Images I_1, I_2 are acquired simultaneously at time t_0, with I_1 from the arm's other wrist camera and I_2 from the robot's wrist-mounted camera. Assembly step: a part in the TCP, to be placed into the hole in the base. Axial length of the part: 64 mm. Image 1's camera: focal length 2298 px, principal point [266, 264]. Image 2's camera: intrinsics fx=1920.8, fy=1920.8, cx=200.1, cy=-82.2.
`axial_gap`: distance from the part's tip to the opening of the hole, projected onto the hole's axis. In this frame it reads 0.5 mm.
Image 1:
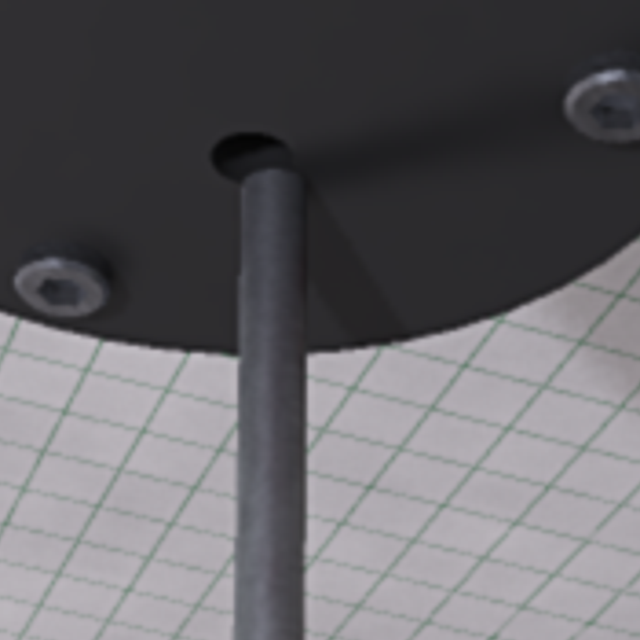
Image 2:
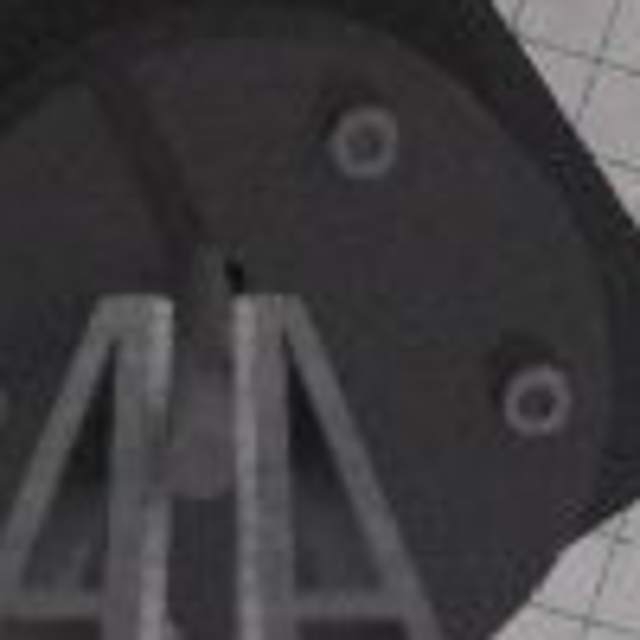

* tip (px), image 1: [275, 186]
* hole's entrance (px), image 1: [252, 159]
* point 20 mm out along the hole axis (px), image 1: [228, 413]
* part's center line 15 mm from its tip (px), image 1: [272, 389]
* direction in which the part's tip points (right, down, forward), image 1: [0.01, -0.88, 0.48]
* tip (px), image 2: [200, 267]
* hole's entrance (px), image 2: [217, 288]
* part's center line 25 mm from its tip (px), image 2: [200, 324]
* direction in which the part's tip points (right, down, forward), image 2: [0.00, 0.00, 1.00]
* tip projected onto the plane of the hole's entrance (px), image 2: [200, 265]
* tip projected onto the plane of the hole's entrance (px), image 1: [275, 181]

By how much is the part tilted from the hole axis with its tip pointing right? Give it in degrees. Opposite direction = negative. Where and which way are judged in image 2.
2

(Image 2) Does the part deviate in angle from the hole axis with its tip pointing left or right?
right

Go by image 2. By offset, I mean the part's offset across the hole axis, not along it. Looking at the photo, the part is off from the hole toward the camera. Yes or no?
Yes

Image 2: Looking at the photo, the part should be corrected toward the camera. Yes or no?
No

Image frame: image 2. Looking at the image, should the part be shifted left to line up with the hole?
No

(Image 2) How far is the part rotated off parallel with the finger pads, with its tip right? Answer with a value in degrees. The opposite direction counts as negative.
0

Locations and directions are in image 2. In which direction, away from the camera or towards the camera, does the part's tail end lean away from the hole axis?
towards

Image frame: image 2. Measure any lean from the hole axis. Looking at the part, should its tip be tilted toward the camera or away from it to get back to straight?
toward
